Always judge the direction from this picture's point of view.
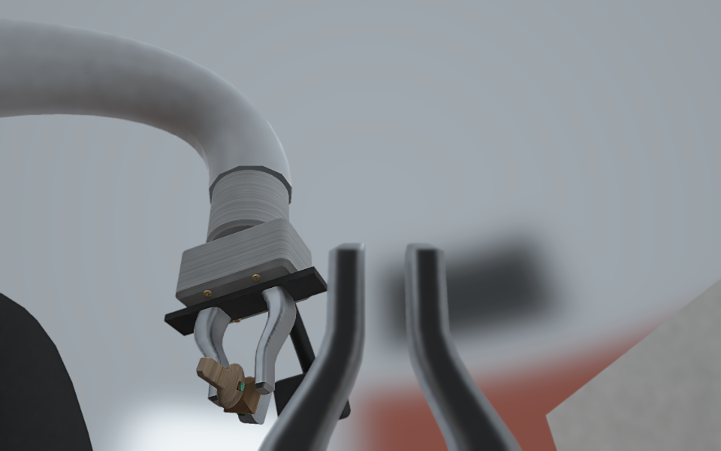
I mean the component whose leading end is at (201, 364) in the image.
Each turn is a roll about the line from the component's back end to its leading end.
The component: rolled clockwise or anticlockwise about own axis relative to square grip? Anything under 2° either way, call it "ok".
clockwise
